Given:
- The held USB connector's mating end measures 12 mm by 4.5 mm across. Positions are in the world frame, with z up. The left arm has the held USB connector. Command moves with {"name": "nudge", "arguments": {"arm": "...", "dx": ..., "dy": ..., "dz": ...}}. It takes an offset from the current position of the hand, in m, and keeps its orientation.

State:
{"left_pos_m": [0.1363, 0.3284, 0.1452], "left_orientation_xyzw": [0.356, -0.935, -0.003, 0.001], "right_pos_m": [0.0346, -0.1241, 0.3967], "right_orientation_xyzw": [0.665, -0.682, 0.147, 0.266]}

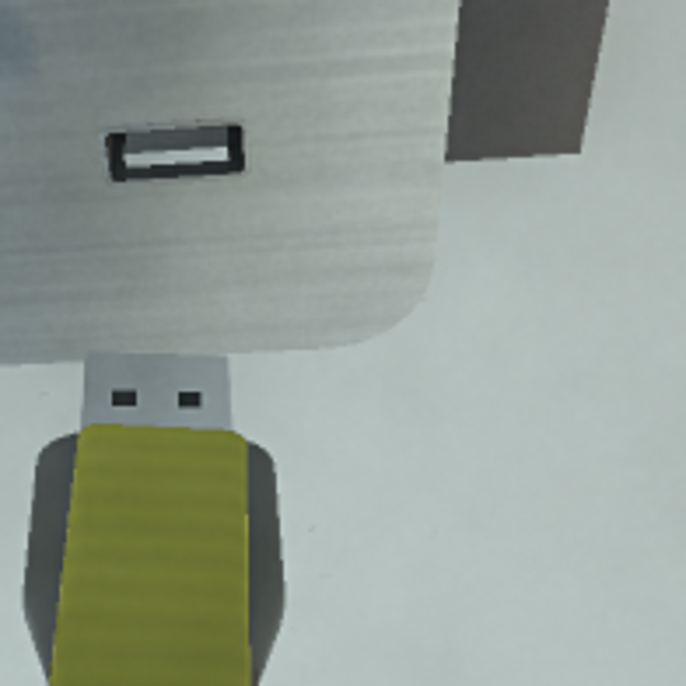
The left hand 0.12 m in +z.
{"name": "nudge", "arguments": {"arm": "left", "dx": 0.0000, "dy": 0.0000, "dz": 0.1200}}
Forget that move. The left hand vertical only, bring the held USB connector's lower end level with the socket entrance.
{"name": "nudge", "arguments": {"arm": "left", "dx": 0.0000, "dy": 0.0000, "dz": -0.0217}}
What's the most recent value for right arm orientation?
[0.665, -0.682, 0.147, 0.266]
